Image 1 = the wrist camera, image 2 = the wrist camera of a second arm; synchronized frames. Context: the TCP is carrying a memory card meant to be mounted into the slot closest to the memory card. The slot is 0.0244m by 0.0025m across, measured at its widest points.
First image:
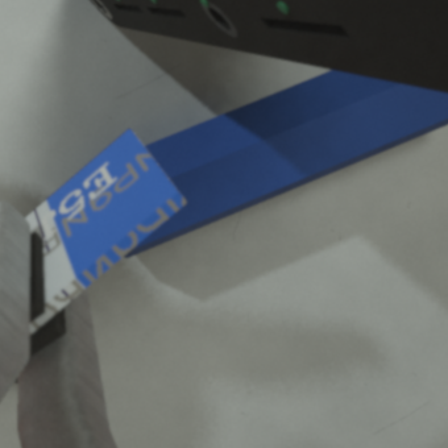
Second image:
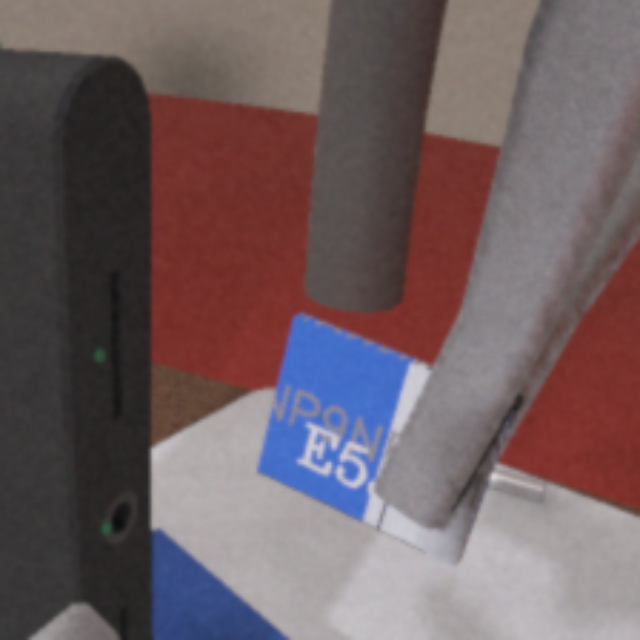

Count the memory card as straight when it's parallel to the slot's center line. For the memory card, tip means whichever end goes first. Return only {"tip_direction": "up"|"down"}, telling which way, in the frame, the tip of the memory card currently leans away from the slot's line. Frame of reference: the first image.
{"tip_direction": "down"}

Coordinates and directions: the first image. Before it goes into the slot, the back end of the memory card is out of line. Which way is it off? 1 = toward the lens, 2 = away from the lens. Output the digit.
2

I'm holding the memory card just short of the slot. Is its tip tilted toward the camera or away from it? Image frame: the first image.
Toward the camera.

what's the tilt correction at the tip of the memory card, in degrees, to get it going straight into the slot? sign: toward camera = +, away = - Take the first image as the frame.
-7°
